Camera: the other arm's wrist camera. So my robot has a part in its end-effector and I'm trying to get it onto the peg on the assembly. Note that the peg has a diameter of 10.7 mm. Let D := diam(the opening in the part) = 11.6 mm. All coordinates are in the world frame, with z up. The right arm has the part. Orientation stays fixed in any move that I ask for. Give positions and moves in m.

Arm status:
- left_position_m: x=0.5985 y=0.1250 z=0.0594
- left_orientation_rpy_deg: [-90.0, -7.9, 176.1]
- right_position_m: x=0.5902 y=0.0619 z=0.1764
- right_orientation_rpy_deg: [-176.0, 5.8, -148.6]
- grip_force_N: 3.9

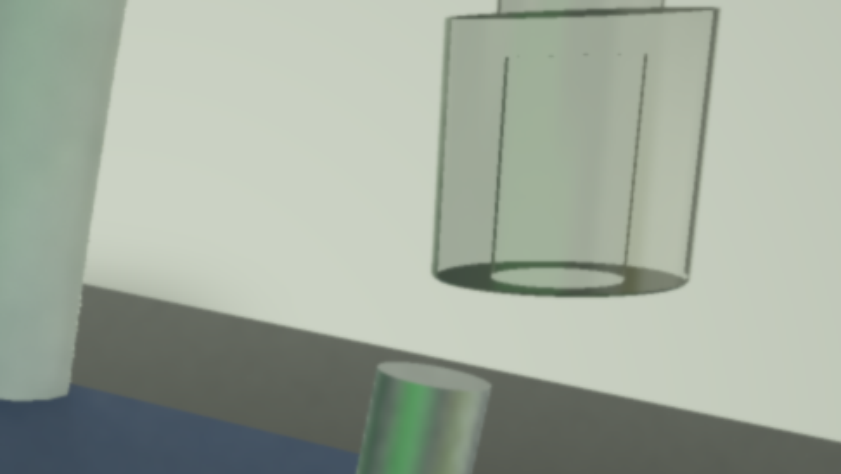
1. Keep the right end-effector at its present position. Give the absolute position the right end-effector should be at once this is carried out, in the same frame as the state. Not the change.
x=0.5902 y=0.0619 z=0.1764
